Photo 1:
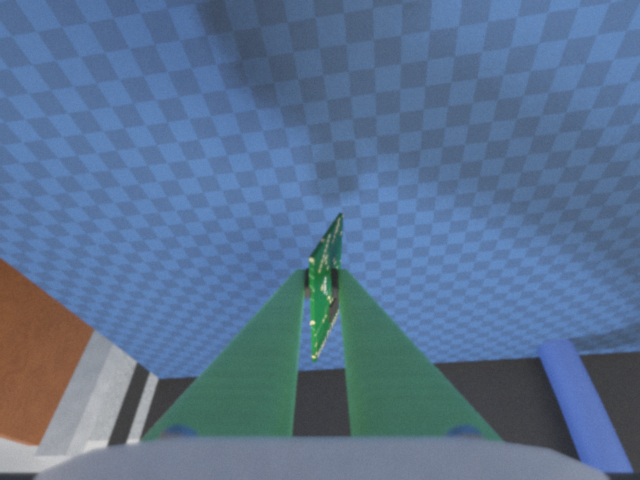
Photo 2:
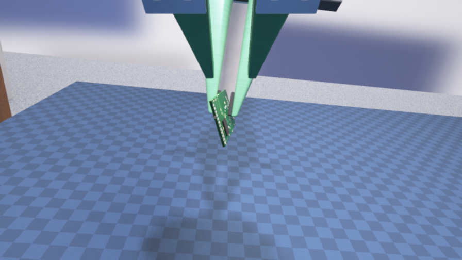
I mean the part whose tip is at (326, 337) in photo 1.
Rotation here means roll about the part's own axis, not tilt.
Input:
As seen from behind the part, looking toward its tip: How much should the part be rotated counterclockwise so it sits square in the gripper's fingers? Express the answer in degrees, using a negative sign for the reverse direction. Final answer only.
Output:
23

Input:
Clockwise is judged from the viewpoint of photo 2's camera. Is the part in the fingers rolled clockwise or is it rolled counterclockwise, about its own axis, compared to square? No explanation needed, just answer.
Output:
Counterclockwise

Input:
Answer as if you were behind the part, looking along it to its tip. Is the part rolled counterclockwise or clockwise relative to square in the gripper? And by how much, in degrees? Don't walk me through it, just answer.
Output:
Clockwise, 23°

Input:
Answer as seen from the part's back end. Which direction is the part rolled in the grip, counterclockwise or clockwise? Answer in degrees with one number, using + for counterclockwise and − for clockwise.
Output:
-23
